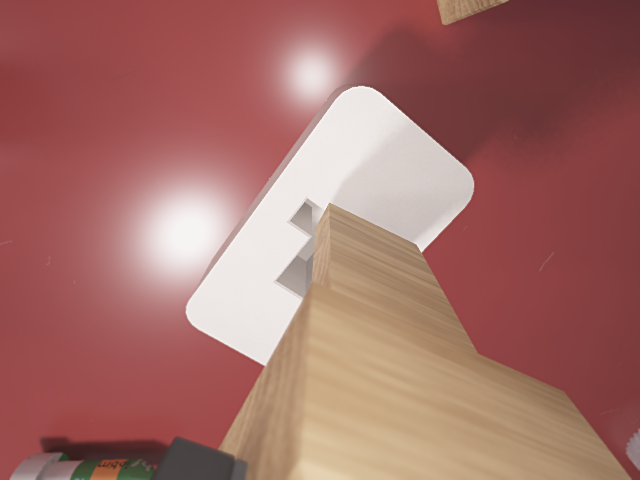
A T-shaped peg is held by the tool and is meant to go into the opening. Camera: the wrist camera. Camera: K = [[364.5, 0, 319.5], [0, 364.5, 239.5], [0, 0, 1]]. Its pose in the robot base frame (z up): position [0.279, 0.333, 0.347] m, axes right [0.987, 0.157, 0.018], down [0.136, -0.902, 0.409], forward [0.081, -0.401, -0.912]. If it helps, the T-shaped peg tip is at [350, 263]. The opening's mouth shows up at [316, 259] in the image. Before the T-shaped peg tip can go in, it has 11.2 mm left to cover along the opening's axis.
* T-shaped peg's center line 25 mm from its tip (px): [354, 294]
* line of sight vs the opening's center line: 27.3°
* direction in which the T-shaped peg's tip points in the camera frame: [0.02, -0.40, 0.92]
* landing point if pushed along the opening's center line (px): [347, 252]
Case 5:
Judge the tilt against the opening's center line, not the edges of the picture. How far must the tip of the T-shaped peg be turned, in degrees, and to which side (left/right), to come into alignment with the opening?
1.8 degrees, left
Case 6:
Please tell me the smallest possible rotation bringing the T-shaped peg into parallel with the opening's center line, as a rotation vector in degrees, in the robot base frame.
[1, 2, 0]
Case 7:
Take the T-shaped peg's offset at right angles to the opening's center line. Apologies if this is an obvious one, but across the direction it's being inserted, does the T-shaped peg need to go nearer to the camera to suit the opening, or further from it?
further
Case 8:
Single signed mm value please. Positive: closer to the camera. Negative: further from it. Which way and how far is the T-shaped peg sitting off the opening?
2.1
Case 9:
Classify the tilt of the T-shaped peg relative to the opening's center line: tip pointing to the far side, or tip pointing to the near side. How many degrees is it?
1.1° to the far side
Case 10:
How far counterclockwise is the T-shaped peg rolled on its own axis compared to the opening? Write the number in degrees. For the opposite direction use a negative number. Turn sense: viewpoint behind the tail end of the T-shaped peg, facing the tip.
11.0
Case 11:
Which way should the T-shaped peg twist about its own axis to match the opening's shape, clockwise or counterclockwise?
clockwise
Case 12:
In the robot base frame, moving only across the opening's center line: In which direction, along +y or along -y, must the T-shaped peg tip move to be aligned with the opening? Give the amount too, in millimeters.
5.9 mm -y
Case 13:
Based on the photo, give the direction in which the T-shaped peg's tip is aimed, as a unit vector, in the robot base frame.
[0.04, -0.01, -1.00]
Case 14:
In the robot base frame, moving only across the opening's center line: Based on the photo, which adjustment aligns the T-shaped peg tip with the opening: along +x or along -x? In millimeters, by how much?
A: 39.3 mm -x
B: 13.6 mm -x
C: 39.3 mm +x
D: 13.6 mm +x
B
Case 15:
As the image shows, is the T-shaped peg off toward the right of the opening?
Yes
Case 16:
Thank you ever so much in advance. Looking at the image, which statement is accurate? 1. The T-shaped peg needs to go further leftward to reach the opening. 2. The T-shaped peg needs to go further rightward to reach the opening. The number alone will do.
1
